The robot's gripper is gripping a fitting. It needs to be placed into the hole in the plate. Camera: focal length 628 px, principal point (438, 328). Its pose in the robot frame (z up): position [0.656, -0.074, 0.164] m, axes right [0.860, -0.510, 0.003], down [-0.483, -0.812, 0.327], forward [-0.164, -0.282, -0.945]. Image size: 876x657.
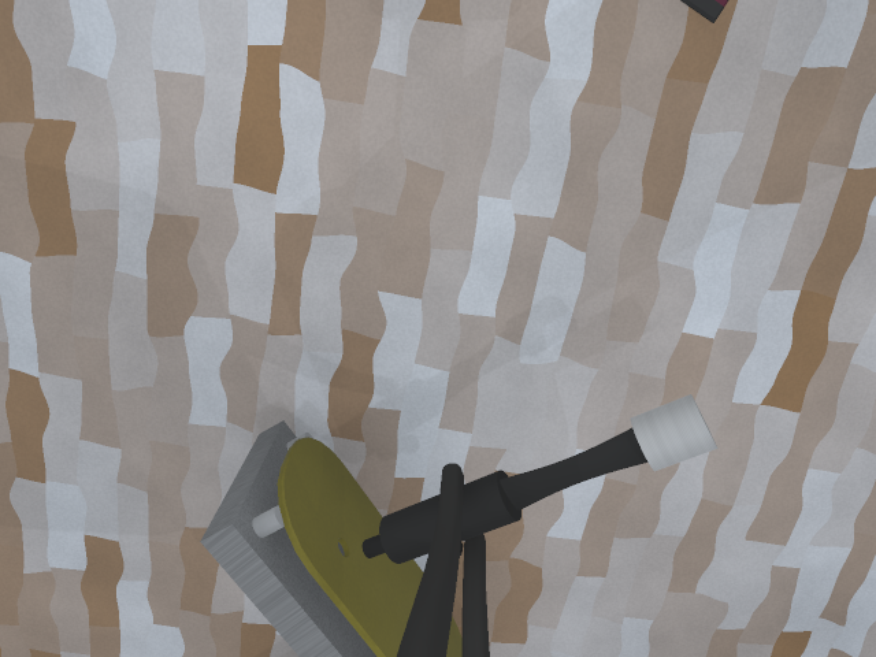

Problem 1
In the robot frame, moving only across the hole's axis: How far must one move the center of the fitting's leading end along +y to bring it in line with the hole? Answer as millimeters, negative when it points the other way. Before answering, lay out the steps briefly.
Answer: Move down in the image ≈ -3.0 mm, along [0.00, -0.86, 0.52]
Move farther from the camera ≈ 3.0 mm, along [0.00, -0.52, -0.86]
y: -3.0 × -0.86 + 3.0 × -0.52 = 1.0 mm
Answer: 1.0
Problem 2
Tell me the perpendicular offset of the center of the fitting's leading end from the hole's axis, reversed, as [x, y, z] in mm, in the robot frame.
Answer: [0.0, 1.0, -4.1]
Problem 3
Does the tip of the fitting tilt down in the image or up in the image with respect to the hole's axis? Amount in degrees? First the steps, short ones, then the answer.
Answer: Tip at (367, 549)
50 mm back along its center line: (550, 479)
If it were straight, that would be at (547, 458)
The difference has a component of 19.6 px down in the image
At about 4.55 px/mm, that's 19.6 / 4.55 = 4.3 mm
Its tail end leans asin(4.3 / 50) = 5° that way, so its tip points up in the image
Answer: Up, 5°
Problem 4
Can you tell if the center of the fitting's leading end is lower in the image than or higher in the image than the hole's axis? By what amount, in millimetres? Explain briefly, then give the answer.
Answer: Tip at (367, 549), hole at (343, 547)
Gap along the axis ≈ 7.1 mm
Pushed straight in, it lands at (343, 561)
Its miss has a component of 12.1 px down in the image
Scale that way ≈ 4.1 px/mm
Offset = 12.1 / 4.1 = 3.0 mm
Answer: Lower, 3.0 mm
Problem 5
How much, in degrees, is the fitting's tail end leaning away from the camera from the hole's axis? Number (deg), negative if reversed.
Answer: -8
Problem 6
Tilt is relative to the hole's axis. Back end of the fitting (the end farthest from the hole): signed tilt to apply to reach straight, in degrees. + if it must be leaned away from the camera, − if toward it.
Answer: 8°
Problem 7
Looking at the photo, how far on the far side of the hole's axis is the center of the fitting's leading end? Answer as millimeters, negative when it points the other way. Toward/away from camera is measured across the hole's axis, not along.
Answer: -3.0
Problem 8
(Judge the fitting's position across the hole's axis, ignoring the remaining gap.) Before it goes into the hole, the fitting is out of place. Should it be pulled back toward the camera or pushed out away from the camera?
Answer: Pushed out
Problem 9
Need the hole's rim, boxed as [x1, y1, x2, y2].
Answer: [337, 537, 349, 557]
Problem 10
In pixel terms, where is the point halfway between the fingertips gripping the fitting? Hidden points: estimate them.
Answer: (464, 501)
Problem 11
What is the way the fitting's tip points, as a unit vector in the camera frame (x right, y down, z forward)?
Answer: [-0.85, 0.42, 0.32]
